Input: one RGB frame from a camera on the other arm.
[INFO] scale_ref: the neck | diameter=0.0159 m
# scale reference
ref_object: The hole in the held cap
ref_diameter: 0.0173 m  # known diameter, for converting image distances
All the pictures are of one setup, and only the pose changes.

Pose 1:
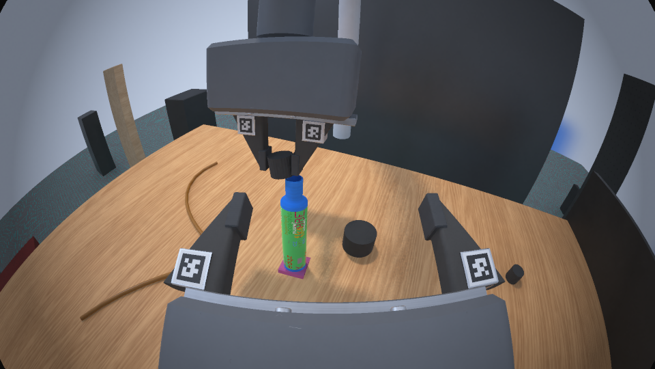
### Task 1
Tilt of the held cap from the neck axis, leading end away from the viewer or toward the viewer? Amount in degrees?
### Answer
3.5° toward

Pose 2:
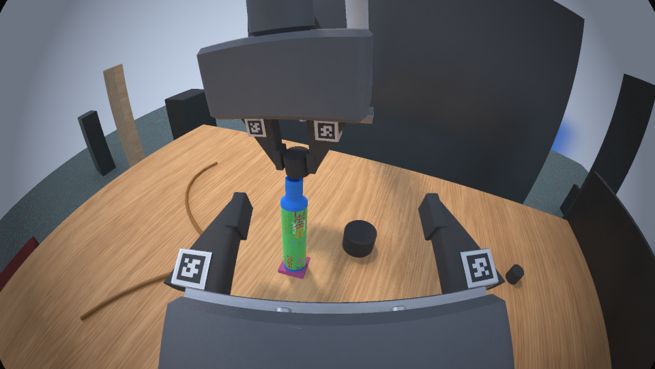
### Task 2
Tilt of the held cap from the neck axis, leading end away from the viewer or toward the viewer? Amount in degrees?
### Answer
9.8° away

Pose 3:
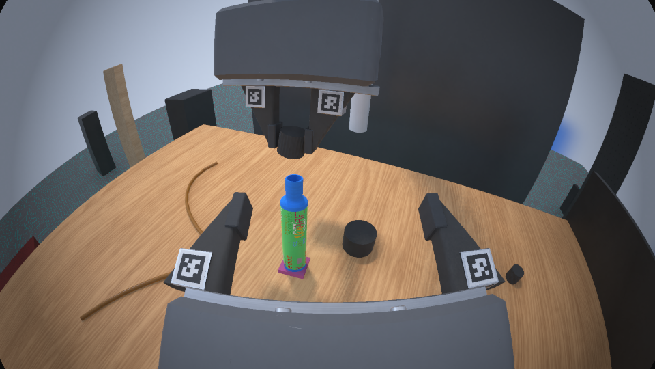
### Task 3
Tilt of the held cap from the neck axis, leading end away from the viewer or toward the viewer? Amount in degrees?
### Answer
6.4° away

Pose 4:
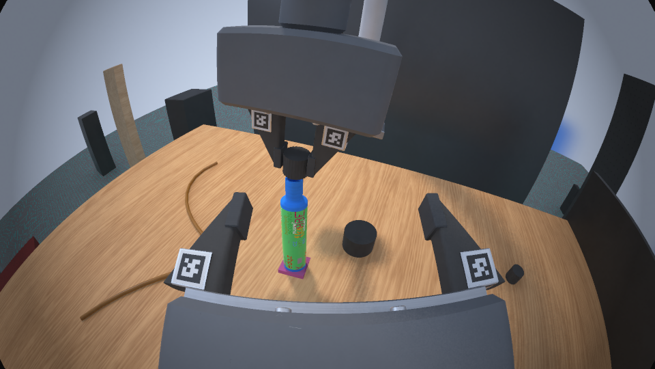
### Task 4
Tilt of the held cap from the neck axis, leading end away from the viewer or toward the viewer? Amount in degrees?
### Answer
10.9° away

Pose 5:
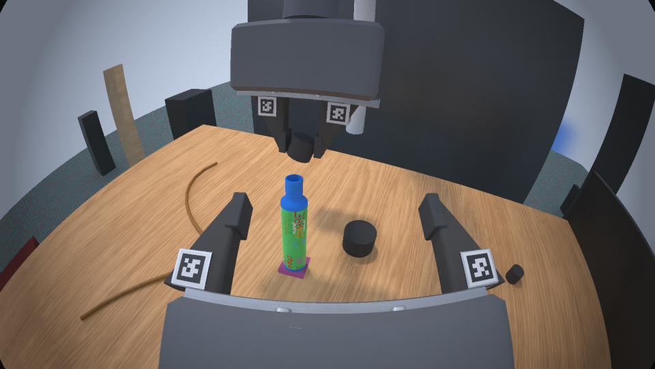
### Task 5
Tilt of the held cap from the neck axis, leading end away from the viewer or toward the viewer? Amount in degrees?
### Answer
3.2° away

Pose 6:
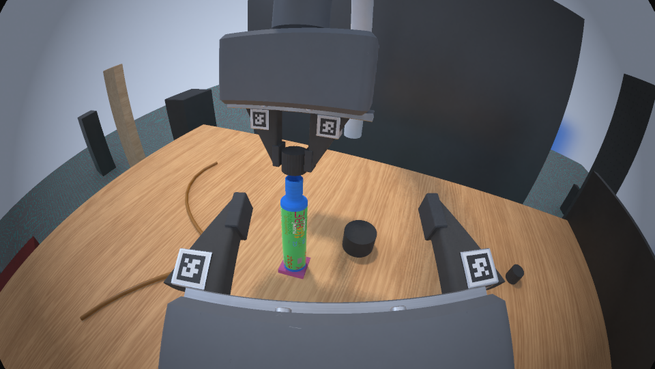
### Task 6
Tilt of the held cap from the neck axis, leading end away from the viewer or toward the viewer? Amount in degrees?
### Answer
0.0°

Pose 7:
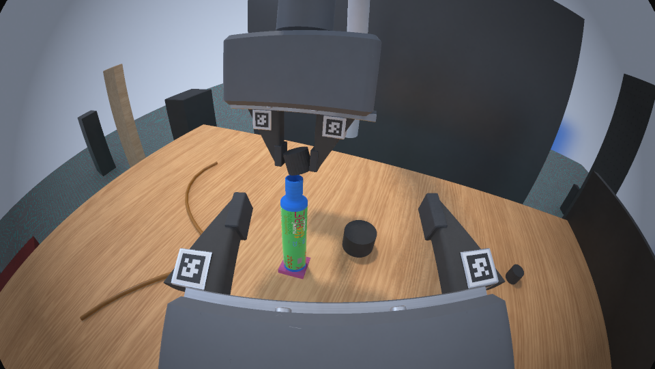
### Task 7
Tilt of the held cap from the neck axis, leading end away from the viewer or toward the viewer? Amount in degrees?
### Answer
8.3° toward

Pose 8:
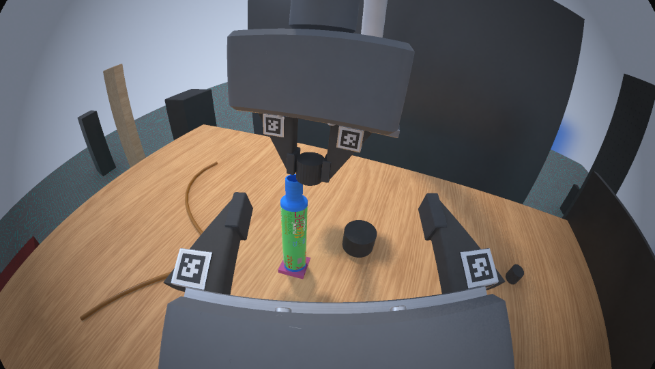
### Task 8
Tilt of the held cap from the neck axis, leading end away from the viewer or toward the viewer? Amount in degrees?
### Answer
6.7° away
